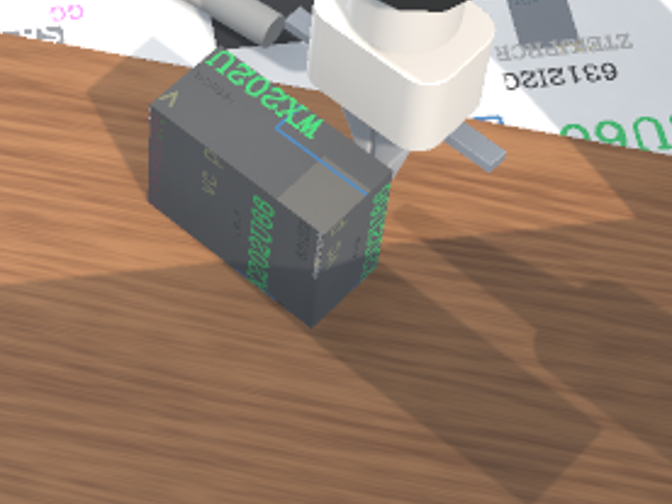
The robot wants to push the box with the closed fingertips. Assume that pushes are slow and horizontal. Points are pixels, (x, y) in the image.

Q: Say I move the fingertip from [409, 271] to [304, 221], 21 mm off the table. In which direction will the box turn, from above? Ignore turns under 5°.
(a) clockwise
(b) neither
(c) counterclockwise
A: b
